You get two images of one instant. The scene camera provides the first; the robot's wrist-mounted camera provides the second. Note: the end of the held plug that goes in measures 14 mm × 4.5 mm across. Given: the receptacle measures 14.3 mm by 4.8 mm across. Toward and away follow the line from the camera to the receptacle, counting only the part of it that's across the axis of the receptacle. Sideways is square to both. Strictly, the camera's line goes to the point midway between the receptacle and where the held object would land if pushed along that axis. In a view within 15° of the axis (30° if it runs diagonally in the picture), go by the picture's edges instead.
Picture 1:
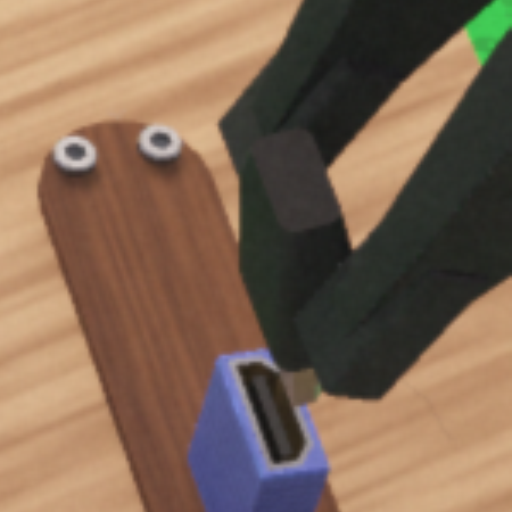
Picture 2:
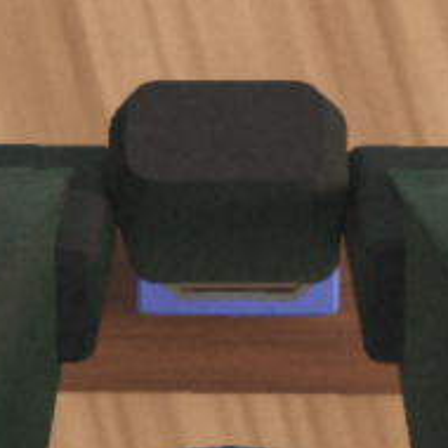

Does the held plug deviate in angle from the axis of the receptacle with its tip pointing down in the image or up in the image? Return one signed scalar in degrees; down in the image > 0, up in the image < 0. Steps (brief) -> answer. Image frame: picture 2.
Tip at (237, 260)
30 mm back along its center line: (227, 150)
If it were straight, that would be at (234, 239)
The difference has a component of 89.5 px up in the image
At about 15.14 px/mm, that's 89.5 / 15.14 = 5.9 mm
Its rear end leans asin(5.9 / 30) = 11° that way, so its tip points down in the image
So: 11
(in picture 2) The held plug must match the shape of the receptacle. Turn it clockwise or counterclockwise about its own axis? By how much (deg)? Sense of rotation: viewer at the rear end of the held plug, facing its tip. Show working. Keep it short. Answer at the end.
Across its tip, its midline runs from (152, 260) to (322, 260)
Matched to the receptacle, that would run from (152, 259) to (322, 260)
So it's rolled about 0°
So: 0°
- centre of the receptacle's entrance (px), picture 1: (273, 411)
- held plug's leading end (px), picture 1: (293, 354)
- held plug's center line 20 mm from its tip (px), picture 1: (294, 255)
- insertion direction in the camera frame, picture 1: [-0.03, 0.57, 0.82]
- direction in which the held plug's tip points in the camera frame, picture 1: [0.16, 0.52, 0.84]
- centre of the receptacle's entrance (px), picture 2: (237, 265)
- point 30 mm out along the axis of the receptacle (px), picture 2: (235, 247)
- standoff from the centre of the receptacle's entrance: 11.1 mm
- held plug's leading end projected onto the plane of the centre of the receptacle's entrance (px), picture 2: (237, 265)
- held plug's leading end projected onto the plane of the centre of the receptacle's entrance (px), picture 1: (274, 411)
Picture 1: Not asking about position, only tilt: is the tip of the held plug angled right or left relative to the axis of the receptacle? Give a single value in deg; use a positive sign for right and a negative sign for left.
9
